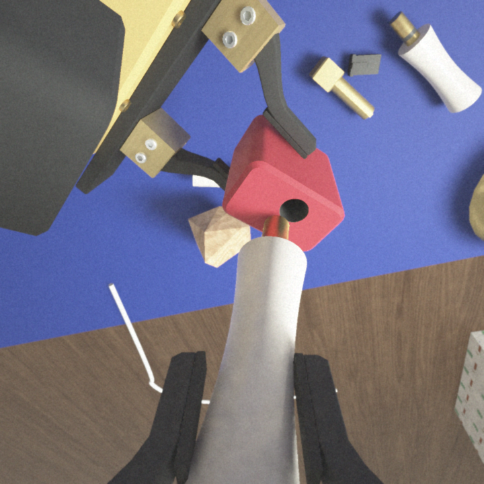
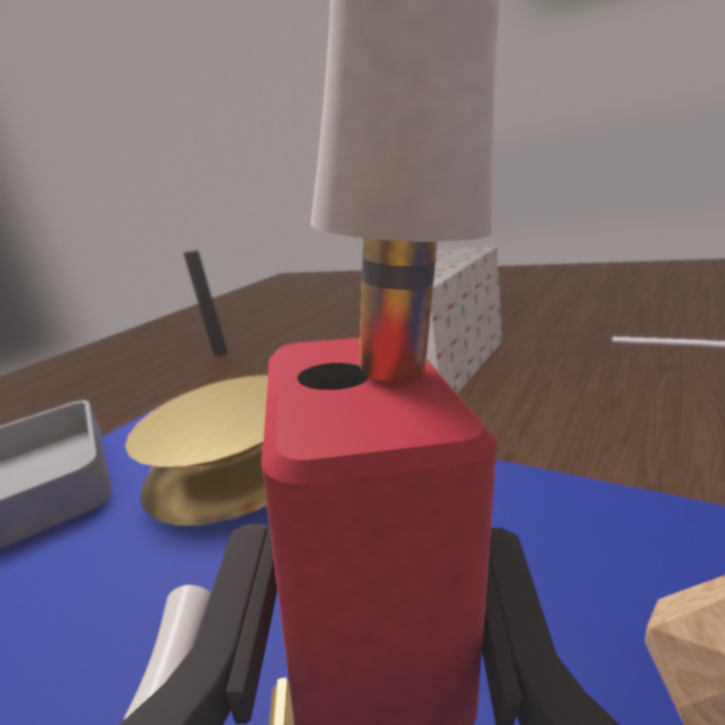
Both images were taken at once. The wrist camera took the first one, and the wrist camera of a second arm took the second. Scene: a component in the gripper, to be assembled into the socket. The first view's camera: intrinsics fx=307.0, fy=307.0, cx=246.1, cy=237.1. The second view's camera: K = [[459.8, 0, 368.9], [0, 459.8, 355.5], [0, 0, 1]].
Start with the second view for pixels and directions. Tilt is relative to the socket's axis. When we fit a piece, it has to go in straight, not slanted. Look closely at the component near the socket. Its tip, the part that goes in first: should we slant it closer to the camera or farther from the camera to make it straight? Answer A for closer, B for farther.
A
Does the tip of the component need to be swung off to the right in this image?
Yes.
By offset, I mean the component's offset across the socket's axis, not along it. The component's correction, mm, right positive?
-7.8 mm
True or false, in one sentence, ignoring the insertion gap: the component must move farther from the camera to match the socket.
True, it must move farther from the camera.
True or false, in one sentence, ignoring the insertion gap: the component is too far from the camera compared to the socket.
False, it is not too far from the camera.
